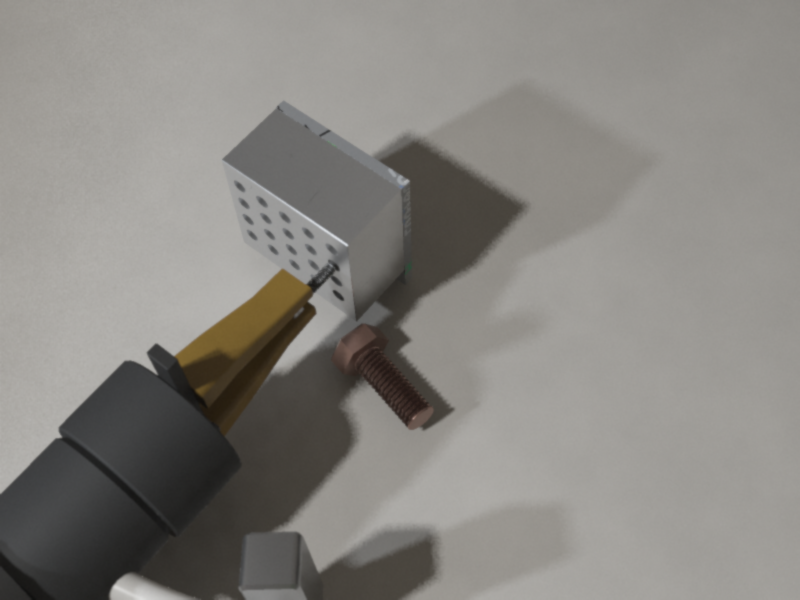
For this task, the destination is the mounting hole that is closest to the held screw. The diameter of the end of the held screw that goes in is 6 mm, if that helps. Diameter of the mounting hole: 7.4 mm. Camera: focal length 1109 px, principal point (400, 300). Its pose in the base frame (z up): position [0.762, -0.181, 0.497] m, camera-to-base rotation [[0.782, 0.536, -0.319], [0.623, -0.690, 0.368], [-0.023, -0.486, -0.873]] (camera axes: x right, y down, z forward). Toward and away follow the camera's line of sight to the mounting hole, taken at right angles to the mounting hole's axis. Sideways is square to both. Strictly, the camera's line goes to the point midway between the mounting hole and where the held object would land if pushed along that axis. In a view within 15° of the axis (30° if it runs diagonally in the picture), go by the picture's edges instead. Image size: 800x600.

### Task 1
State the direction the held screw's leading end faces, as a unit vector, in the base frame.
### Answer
[0.00, 1.00, -0.04]

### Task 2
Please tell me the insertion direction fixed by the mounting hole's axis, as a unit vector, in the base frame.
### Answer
[0.00, 1.00, 0.00]

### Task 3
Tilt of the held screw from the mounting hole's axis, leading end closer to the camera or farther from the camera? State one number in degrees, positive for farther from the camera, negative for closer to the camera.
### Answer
2
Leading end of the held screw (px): (331, 267)
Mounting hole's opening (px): (334, 265)
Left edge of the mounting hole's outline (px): (328, 260)
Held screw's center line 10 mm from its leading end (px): (316, 281)
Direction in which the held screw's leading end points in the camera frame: [0.62, -0.67, 0.41]
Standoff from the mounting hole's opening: 1.3 mm
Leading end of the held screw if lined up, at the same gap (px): (332, 267)
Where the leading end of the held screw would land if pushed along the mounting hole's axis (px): (332, 265)
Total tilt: 3°
